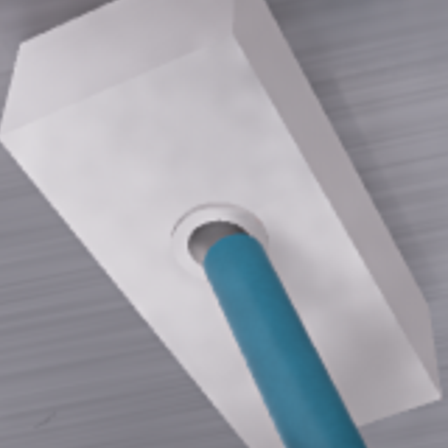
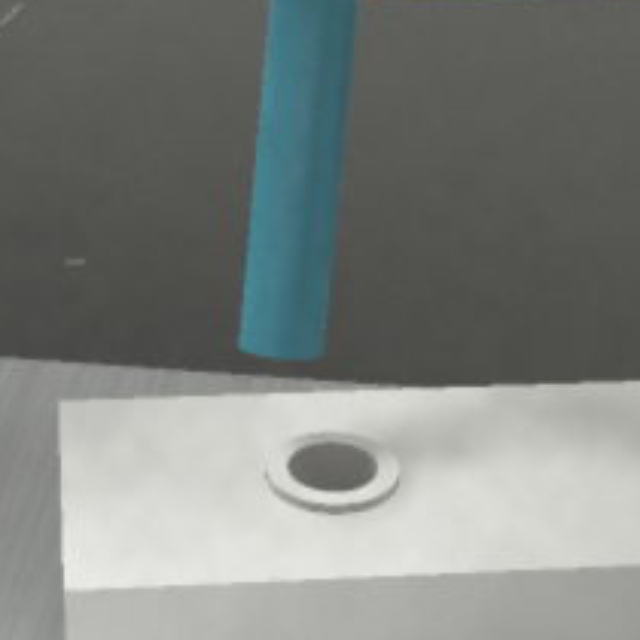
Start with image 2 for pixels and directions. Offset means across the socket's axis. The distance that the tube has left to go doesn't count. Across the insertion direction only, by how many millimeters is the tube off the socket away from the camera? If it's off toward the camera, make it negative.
+4.6 mm
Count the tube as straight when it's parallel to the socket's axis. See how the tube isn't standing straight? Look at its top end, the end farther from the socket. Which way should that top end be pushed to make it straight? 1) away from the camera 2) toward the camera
2
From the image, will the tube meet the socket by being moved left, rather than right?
No
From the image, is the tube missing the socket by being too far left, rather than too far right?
Yes
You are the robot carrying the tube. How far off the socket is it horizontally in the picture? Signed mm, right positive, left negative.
-5.9 mm
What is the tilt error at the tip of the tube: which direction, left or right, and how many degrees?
Left, 4°
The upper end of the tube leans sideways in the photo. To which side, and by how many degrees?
Right, 4°
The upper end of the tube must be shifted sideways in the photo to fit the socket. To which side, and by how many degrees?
Left, 4°
